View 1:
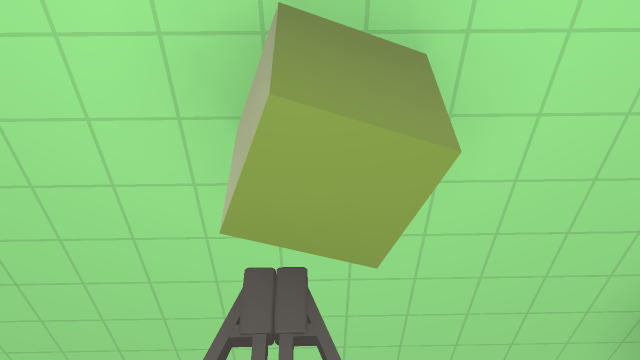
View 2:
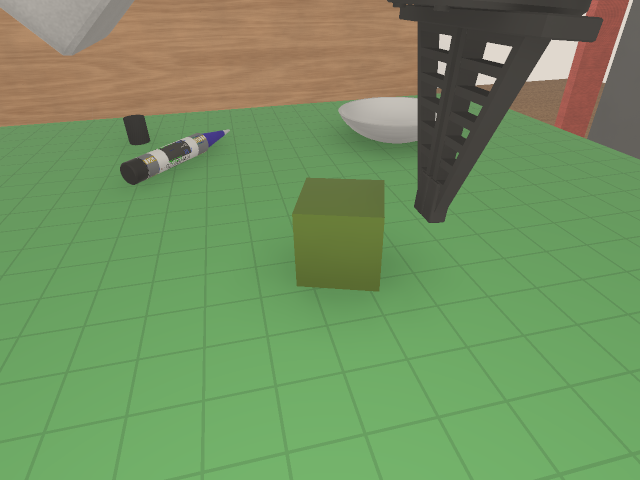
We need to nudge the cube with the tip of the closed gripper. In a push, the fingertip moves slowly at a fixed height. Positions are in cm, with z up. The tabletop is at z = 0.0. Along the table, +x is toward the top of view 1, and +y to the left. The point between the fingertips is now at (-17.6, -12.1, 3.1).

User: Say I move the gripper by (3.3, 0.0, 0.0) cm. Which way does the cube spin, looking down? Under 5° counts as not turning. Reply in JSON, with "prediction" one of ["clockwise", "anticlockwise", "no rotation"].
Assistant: {"prediction": "clockwise"}

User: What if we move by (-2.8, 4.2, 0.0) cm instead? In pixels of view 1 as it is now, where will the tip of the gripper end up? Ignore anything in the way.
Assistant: (146, 332)

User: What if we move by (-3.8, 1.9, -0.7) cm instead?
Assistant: (228, 328)

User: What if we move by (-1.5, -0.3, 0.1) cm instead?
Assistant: (290, 309)

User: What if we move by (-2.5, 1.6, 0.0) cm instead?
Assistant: (227, 324)

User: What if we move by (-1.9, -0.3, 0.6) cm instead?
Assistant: (288, 330)

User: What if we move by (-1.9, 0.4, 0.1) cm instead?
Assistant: (266, 317)

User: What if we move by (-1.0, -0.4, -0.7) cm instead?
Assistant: (293, 274)

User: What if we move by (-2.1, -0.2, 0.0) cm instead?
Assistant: (287, 317)
